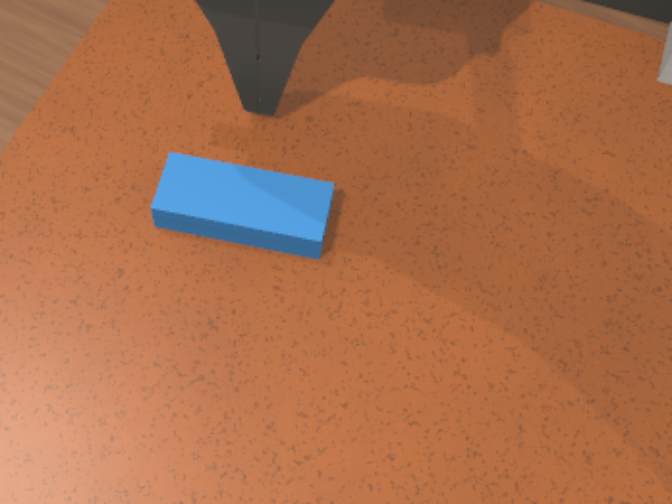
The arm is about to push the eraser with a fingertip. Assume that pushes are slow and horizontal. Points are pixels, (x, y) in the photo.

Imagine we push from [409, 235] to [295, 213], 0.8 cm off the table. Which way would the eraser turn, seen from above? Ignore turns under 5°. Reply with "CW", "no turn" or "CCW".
no turn
